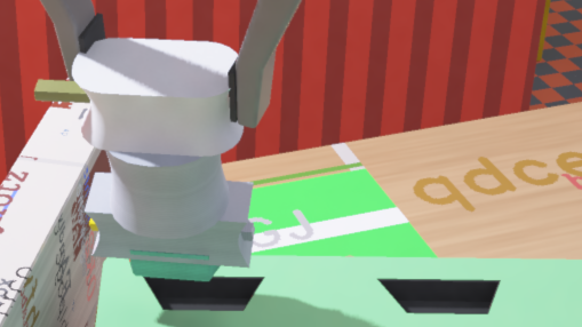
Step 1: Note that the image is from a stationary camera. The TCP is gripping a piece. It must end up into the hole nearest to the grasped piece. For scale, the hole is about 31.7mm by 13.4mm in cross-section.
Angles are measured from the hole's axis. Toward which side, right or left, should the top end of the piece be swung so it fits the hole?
right

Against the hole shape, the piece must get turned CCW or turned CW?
CCW

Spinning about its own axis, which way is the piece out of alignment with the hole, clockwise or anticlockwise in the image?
It's out clockwise.

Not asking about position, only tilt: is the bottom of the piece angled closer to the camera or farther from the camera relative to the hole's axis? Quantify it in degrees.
Farther, 12 degrees

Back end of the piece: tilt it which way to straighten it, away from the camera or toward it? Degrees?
Away from the camera, 12°

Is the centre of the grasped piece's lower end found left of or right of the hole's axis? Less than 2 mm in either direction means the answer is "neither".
Left

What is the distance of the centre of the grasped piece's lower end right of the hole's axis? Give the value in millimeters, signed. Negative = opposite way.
-7.1

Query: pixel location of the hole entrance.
[203, 293]

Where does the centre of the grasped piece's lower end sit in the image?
[175, 260]

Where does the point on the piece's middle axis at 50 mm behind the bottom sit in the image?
[161, 117]

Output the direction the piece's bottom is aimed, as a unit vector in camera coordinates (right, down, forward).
[0.07, 0.76, 0.65]

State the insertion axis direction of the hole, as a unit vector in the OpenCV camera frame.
[0.01, 0.88, 0.48]

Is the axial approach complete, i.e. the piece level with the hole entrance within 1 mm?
No

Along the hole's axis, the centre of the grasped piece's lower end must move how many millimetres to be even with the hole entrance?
10.4 mm

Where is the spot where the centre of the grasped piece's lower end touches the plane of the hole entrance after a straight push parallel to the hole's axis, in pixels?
[175, 292]
